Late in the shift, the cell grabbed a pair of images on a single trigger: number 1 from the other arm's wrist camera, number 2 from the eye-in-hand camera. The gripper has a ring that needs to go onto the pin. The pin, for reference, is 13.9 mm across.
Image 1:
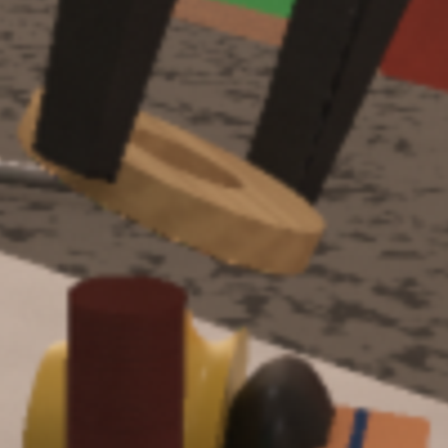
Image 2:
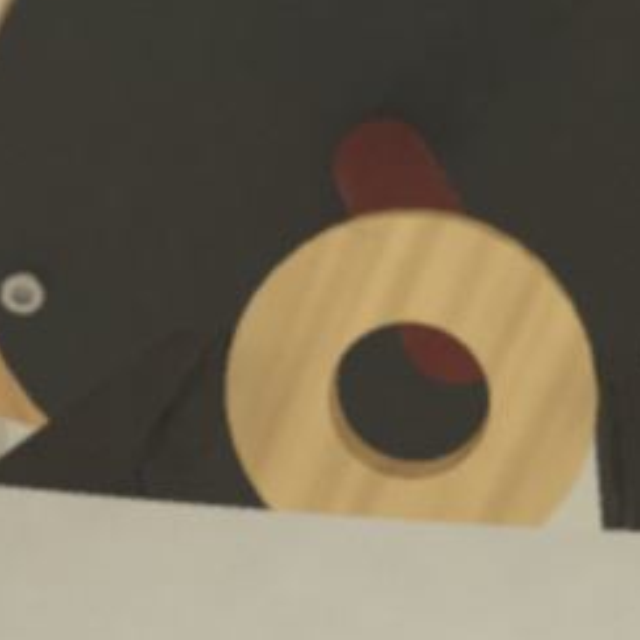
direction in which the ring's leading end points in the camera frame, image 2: [0.00, -0.18, 0.98]
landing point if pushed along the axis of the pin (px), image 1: [158, 274]

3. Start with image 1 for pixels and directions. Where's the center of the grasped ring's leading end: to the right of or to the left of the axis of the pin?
right
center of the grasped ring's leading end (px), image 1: [160, 200]

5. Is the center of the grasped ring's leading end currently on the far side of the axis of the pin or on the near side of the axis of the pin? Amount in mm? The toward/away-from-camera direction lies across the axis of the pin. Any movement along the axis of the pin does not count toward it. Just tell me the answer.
far side, 7.1 mm

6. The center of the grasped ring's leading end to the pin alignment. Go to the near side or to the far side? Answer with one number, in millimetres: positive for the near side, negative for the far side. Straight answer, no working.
7.1

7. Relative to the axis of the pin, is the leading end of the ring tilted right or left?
left

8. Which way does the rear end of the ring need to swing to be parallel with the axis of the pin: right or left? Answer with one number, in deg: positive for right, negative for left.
-24
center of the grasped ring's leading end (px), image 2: [414, 387]
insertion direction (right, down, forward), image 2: [-0.29, -0.45, 0.85]
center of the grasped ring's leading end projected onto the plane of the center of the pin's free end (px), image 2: [396, 344]
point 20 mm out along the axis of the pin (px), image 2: [515, 425]
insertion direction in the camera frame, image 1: [-0.02, 0.99, 0.17]
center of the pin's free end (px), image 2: [465, 329]
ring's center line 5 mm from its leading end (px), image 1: [177, 162]
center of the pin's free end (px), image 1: [127, 293]
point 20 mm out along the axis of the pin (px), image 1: [130, 126]

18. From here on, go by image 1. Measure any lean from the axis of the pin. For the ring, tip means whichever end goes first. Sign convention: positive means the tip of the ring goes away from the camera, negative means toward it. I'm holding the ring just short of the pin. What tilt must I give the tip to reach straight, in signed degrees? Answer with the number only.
4

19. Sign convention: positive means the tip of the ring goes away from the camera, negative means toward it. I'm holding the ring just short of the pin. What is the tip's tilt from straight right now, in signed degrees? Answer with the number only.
-4
